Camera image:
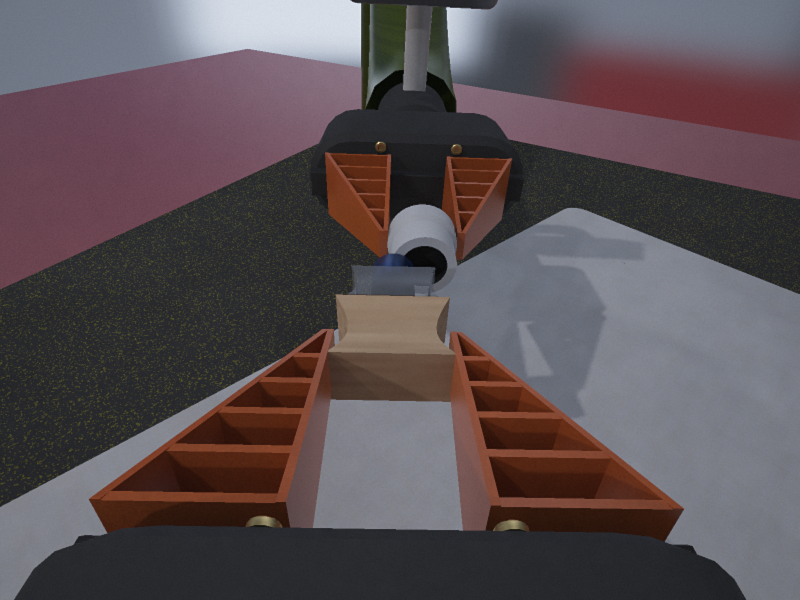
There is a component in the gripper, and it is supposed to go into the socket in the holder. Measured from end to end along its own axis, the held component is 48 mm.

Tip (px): (393, 269)
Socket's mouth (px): (423, 266)
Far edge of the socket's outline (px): (424, 286)
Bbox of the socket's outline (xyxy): [400, 246, 447, 286]
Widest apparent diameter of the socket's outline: 47 px
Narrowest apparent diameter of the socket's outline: 40 px
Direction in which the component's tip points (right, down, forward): [0.00, -0.62, 0.78]
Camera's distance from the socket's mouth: 15.4 cm
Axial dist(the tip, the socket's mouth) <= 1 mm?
Yes
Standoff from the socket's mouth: 1 mm
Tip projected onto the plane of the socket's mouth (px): (393, 269)
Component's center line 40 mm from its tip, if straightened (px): (391, 349)
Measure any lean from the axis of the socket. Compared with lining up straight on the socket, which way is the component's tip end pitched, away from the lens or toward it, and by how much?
Toward the lens, 3°
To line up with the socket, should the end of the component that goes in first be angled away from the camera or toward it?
away
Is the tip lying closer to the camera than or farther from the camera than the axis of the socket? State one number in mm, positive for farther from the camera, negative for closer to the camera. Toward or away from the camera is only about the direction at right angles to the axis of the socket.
+1
